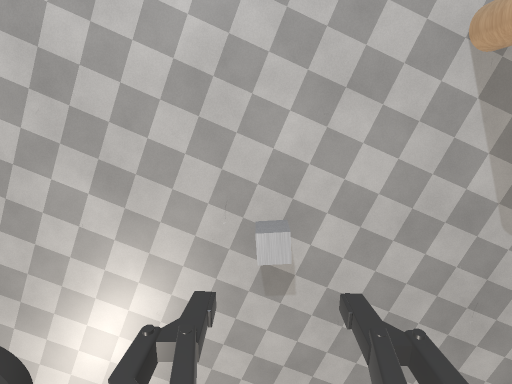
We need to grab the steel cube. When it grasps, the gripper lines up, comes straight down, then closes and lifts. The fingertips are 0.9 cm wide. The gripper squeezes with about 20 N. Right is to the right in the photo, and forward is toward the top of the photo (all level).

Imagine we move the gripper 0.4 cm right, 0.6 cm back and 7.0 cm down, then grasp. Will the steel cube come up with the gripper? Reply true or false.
true
